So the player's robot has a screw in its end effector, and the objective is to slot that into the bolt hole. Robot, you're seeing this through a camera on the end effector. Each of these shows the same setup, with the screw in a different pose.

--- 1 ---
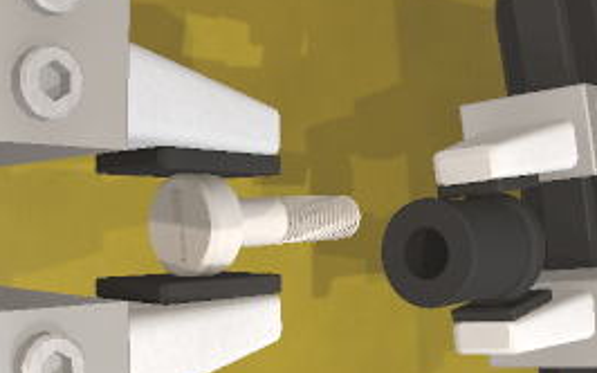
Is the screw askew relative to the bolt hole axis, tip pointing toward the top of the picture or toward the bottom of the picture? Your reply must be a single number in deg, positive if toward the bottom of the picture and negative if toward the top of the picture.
-2
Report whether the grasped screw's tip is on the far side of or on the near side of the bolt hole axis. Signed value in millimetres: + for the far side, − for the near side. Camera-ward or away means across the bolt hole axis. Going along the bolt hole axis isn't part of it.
6.9

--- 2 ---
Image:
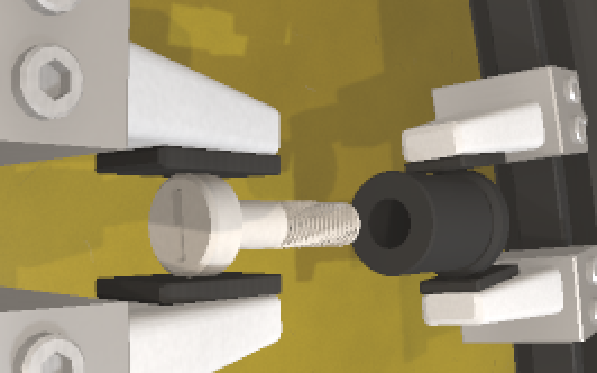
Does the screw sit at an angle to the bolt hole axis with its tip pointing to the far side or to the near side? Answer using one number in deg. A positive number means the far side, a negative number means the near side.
0
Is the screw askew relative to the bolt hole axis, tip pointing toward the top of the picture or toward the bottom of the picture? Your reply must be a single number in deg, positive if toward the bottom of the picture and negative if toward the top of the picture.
0
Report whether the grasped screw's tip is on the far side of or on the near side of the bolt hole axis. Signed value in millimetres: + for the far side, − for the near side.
0.0

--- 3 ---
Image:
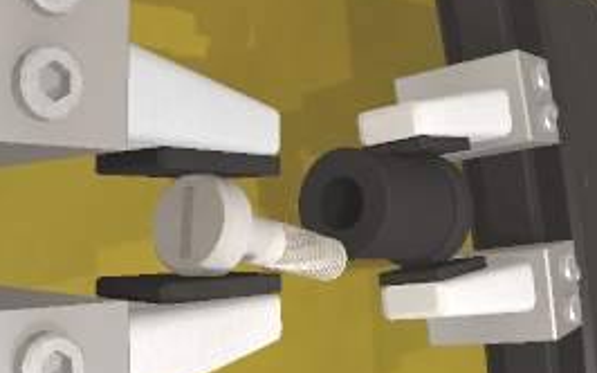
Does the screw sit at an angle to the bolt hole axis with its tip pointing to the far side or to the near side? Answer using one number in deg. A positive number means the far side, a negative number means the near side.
5
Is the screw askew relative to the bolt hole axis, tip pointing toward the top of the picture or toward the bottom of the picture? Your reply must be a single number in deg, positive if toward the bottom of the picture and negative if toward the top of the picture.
8
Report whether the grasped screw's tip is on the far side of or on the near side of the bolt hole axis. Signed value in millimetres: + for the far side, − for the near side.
0.9

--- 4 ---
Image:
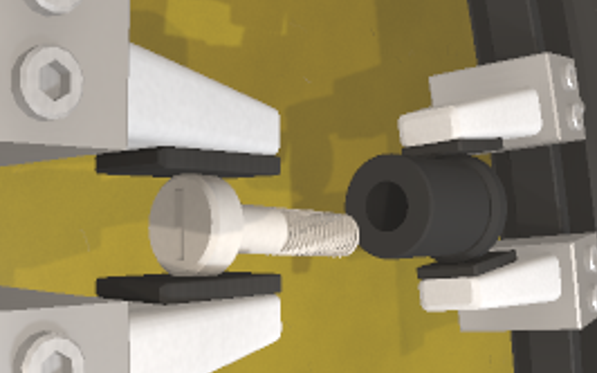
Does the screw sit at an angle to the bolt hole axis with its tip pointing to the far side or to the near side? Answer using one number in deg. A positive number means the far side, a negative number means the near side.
0
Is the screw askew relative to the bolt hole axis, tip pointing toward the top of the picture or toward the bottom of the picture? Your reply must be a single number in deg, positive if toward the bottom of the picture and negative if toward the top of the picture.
3
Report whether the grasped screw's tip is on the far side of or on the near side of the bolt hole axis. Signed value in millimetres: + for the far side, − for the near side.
0.1

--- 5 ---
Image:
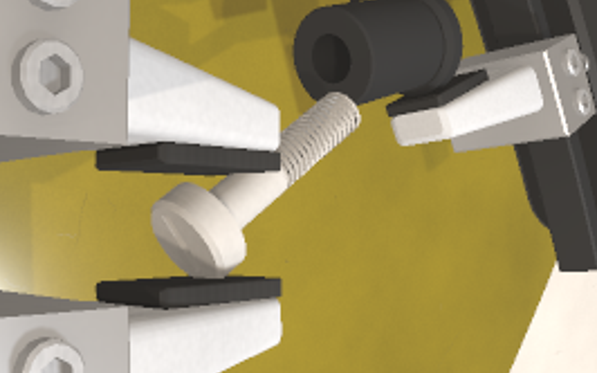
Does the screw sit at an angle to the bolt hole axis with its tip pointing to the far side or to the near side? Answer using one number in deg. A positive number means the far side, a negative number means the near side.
-6
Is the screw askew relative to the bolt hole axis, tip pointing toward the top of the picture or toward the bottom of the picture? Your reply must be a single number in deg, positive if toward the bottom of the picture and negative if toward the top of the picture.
-17
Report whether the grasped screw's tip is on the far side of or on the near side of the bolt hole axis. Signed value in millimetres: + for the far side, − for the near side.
-8.4

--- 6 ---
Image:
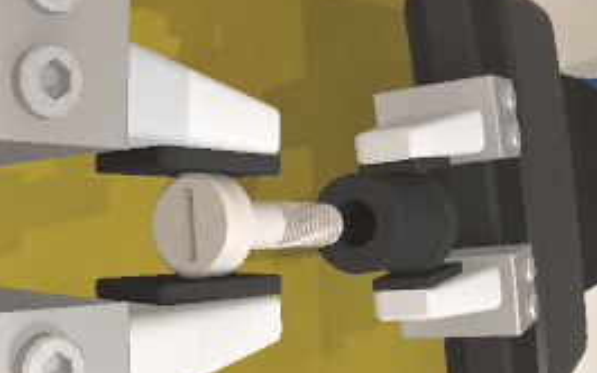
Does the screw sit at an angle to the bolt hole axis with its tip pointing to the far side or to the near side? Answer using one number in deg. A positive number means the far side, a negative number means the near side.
0
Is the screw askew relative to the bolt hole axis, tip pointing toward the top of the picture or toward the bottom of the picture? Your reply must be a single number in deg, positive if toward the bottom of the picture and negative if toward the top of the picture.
0
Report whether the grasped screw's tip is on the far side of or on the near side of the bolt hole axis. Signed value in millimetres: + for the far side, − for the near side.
-2.2

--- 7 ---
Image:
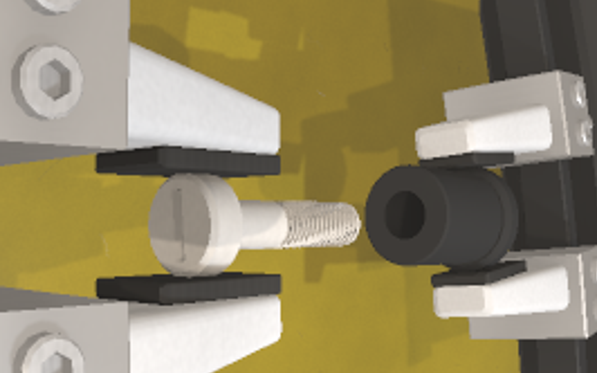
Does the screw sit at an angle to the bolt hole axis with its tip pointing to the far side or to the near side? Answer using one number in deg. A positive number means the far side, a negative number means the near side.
0
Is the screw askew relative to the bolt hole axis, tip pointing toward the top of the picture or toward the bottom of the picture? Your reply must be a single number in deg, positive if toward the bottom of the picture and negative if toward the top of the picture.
-1
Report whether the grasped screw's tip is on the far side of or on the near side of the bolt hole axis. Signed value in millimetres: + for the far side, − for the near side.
-0.6
